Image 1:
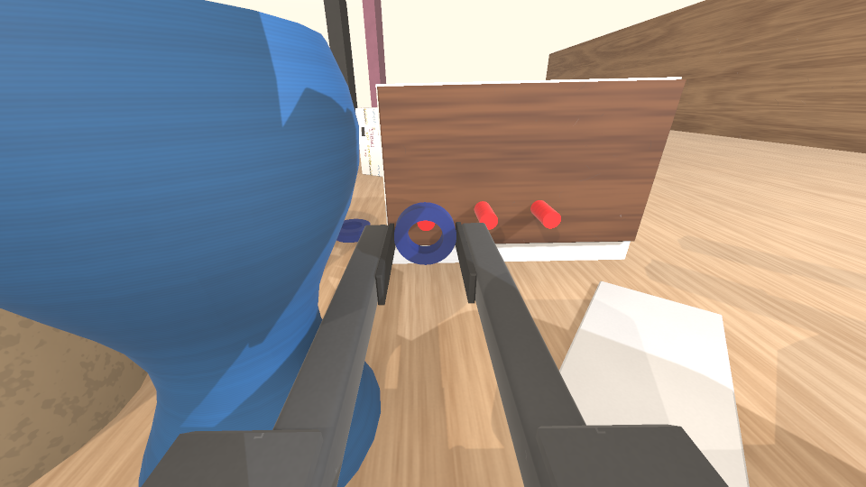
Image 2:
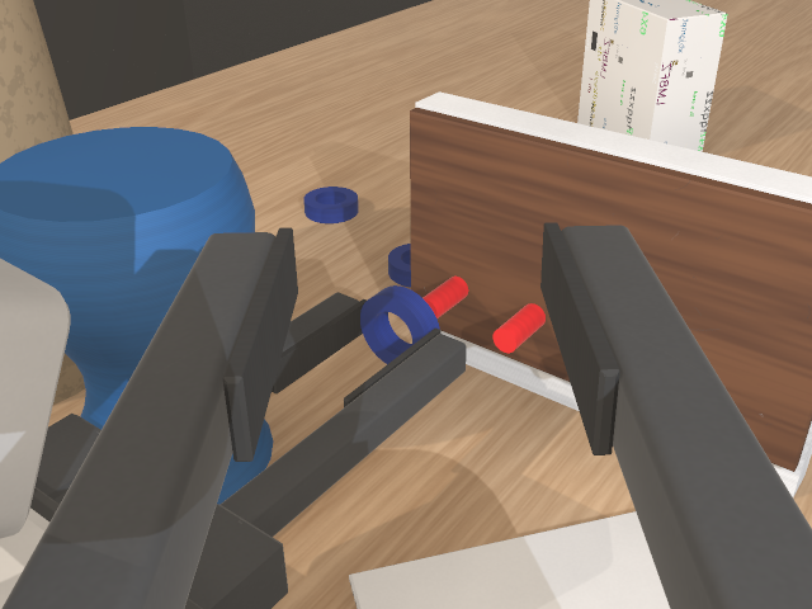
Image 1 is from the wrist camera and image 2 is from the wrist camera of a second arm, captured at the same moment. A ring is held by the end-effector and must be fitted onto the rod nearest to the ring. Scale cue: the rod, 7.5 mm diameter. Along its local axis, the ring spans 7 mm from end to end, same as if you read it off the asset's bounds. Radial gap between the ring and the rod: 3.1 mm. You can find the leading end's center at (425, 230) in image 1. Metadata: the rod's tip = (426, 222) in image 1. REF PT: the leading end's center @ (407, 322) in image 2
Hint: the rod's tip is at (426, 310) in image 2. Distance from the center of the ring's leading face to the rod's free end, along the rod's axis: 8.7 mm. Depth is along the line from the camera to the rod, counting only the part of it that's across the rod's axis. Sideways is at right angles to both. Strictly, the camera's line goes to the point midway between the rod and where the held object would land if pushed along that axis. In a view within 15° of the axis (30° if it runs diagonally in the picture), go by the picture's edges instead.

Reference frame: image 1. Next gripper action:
It's lined up and straight, so guide it straight on.
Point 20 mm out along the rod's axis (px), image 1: (426, 242)
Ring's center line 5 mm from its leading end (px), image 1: (425, 235)
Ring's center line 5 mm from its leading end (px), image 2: (396, 330)
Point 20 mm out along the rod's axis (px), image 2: (384, 341)
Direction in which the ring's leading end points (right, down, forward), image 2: [0.59, -0.43, 0.68]
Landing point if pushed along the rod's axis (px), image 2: (425, 309)
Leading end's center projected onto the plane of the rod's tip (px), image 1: (424, 222)
